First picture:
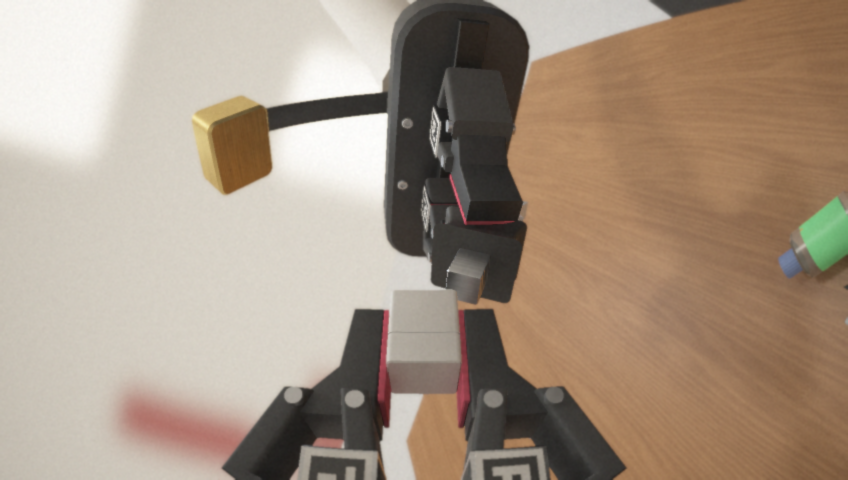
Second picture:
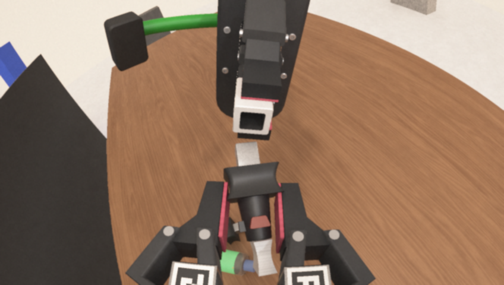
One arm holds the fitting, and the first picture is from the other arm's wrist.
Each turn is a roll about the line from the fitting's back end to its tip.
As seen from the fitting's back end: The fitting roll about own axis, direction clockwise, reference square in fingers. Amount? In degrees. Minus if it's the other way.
6
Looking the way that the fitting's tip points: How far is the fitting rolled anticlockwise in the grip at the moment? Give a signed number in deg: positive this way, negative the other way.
-6
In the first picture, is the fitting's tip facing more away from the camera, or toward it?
toward
